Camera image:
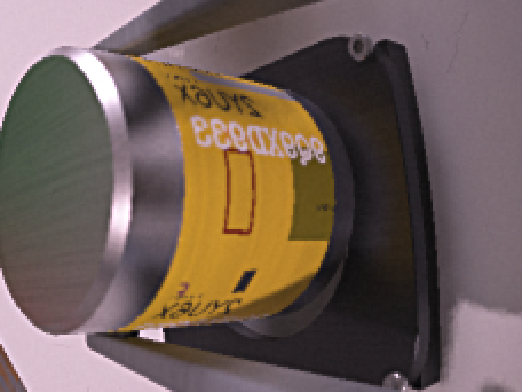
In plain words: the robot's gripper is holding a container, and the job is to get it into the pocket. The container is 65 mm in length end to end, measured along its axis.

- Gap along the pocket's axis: 1.8 mm

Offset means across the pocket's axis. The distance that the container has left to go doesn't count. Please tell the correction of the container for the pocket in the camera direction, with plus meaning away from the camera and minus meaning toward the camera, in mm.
+6.8 mm

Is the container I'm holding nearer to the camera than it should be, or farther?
It's nearer than it should be.
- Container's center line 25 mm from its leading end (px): [196, 198]

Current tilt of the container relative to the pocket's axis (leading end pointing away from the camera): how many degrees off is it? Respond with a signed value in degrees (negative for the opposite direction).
0.8
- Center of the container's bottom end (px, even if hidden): [268, 203]
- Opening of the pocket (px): [255, 221]
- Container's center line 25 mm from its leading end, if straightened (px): [195, 204]
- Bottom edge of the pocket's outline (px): [256, 339]
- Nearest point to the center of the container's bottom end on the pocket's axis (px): [251, 221]
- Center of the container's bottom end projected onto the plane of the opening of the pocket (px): [273, 202]

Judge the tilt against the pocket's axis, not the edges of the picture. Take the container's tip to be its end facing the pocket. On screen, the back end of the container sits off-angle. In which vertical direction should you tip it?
Down

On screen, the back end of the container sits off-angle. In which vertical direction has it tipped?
Up
